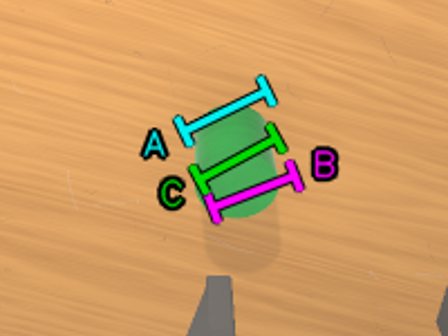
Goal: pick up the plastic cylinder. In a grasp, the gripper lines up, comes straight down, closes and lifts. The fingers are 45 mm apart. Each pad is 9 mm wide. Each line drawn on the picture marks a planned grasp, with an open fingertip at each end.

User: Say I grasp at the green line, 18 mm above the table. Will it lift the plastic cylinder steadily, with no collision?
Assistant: Yes
